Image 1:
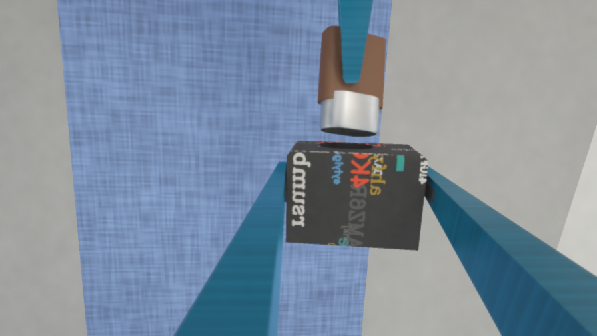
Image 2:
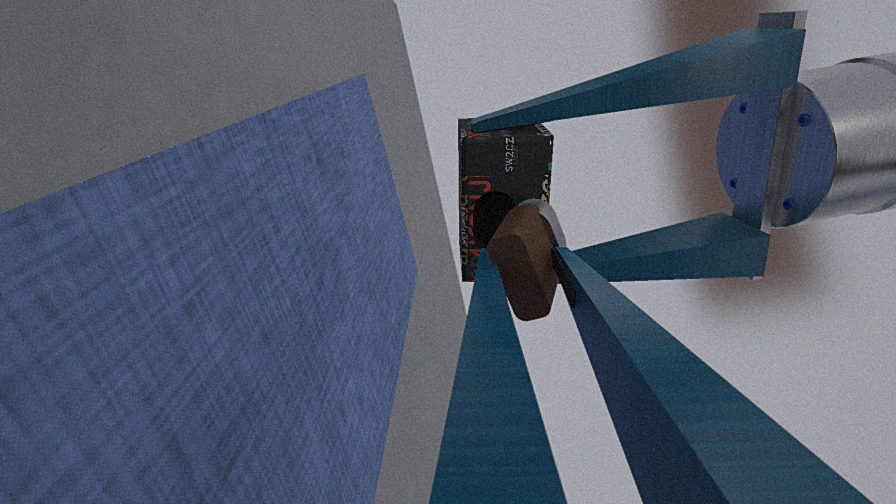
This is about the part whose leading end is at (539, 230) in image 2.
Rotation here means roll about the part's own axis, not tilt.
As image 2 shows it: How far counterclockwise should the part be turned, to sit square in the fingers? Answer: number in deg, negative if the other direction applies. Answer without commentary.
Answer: -24
